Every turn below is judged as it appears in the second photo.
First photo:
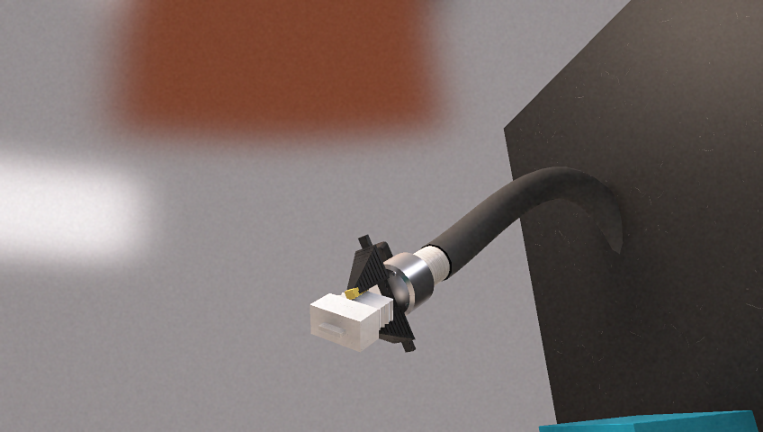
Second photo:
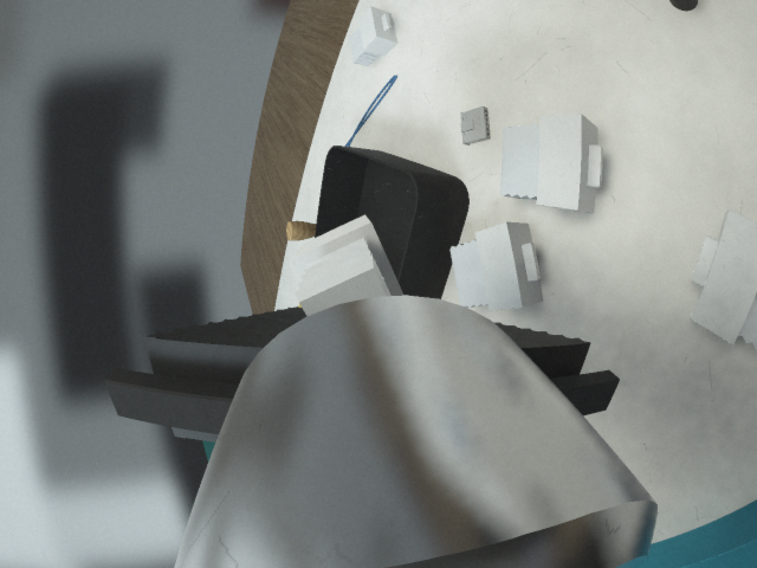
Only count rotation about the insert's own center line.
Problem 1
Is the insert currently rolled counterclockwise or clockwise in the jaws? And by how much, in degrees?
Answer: counterclockwise, 28°
